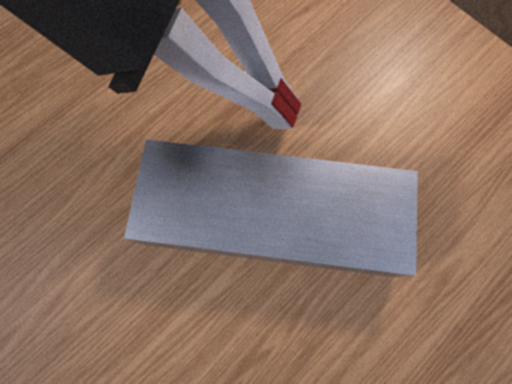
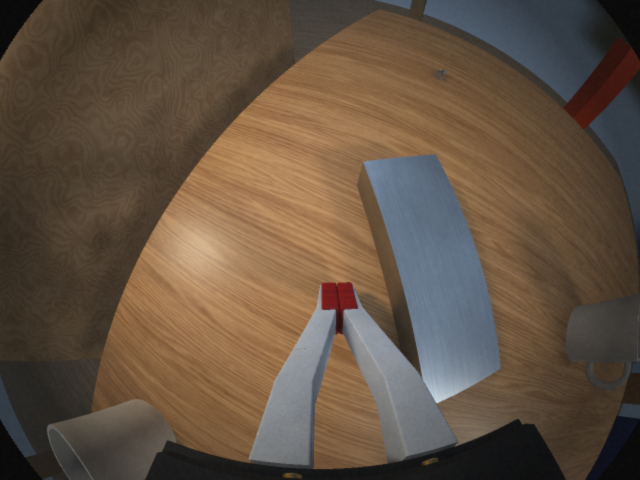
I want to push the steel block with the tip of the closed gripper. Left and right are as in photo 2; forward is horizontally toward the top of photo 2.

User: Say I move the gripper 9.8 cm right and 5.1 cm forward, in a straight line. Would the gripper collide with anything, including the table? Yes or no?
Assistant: Yes
